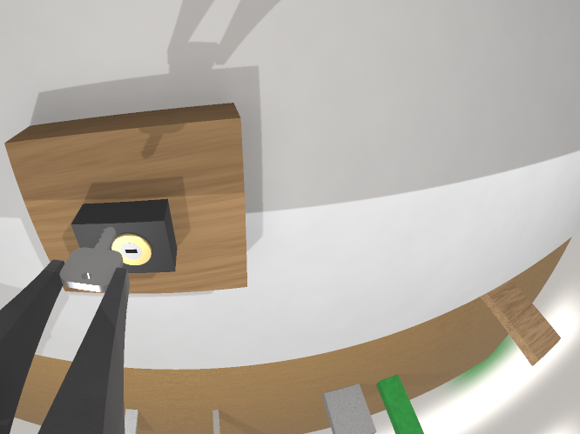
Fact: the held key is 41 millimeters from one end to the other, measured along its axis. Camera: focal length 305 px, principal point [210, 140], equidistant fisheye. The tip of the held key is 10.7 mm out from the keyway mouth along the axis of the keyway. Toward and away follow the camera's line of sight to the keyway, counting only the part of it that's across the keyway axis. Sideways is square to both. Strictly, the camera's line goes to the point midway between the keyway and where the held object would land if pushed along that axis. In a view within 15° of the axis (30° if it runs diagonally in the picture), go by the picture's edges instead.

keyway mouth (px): [131, 251]
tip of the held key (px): [111, 228]
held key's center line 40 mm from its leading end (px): [84, 284]
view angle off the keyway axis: 43°
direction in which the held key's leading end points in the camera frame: [-0.02, -0.28, 0.96]
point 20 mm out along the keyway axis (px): [124, 277]
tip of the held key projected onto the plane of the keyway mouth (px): [116, 216]

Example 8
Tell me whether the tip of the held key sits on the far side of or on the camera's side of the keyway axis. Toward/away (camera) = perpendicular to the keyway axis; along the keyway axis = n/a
camera's side

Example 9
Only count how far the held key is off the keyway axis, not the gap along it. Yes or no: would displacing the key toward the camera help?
No

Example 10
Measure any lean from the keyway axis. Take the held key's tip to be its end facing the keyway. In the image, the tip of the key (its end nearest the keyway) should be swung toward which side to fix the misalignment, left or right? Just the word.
left

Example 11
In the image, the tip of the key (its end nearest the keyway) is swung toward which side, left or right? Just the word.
right

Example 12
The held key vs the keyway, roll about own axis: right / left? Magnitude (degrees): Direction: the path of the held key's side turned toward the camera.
Hard to tell from this view: somewhere between 17° left and 13° right. I'd look again from closer, or from another side.

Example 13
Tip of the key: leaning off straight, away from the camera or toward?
Away
